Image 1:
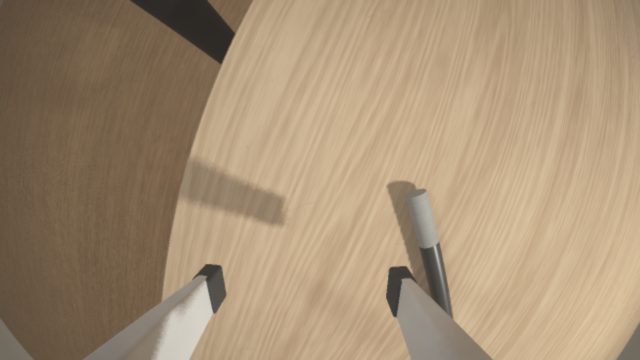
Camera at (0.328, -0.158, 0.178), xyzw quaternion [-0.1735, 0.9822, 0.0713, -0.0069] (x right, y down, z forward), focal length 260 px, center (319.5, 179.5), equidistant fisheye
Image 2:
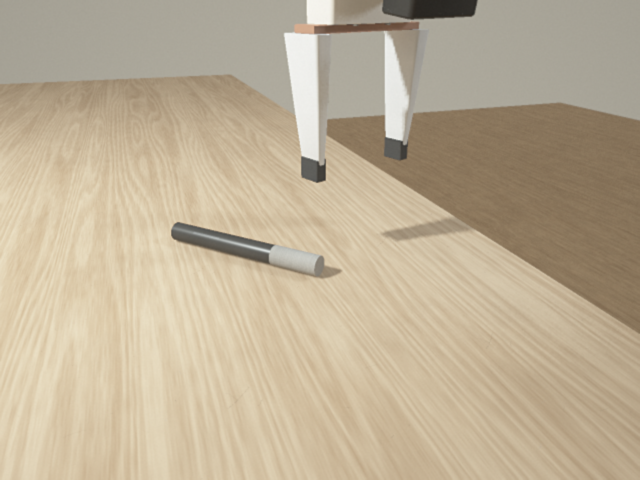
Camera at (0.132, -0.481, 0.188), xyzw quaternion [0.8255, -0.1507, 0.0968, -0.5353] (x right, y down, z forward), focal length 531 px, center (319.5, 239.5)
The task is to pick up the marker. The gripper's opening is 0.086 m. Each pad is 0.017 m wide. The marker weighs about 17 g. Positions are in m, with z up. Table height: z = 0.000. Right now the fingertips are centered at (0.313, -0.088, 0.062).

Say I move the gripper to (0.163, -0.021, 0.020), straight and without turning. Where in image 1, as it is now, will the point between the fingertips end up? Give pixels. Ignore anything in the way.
(440, 356)

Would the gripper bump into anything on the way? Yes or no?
No

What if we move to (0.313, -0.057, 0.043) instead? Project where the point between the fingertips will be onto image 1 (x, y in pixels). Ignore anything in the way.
(290, 307)

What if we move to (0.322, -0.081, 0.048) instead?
(286, 276)

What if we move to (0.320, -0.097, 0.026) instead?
(302, 241)

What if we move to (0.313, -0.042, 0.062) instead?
(279, 343)
